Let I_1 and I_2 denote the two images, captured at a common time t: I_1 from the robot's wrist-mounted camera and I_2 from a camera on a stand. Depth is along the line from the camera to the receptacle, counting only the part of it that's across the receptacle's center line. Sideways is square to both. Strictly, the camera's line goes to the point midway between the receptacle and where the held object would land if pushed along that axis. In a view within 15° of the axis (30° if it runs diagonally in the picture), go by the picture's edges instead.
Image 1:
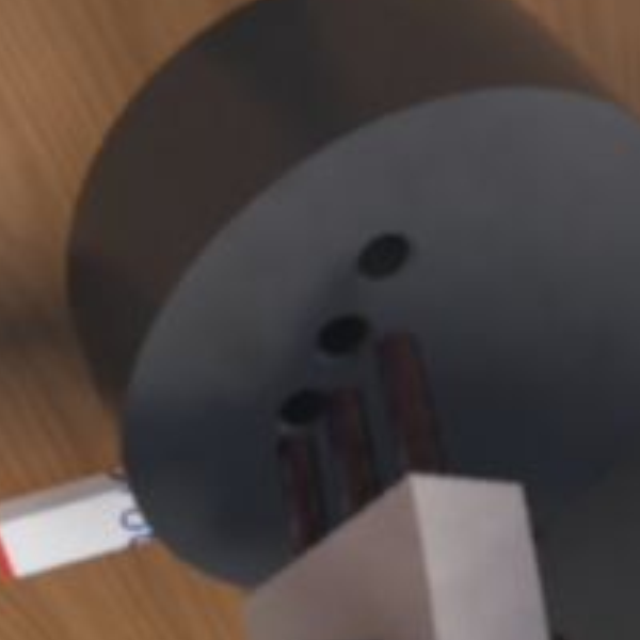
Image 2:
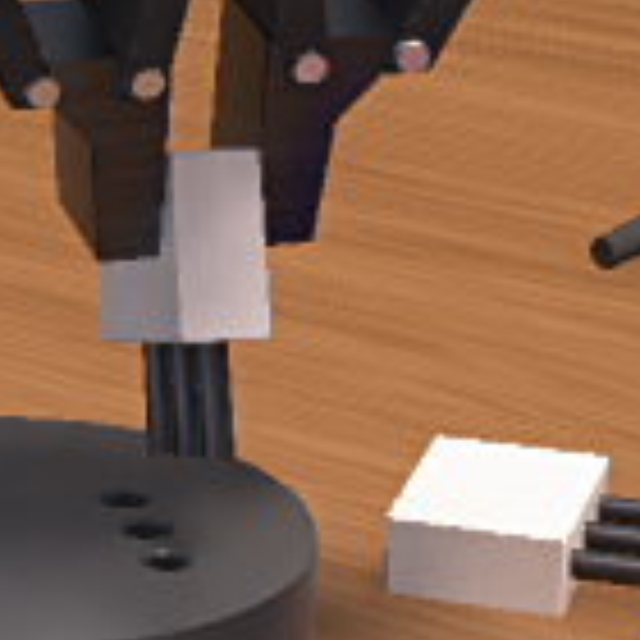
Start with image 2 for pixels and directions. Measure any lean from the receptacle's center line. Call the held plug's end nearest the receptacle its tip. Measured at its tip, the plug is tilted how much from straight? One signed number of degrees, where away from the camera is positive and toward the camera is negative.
-19°
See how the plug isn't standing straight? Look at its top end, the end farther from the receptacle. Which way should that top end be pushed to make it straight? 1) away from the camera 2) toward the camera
2
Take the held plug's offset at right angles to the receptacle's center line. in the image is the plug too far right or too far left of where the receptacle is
too far right
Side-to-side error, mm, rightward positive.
6.5 mm
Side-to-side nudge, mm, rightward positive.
-6.5 mm
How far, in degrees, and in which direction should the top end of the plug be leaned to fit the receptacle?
4° to the right
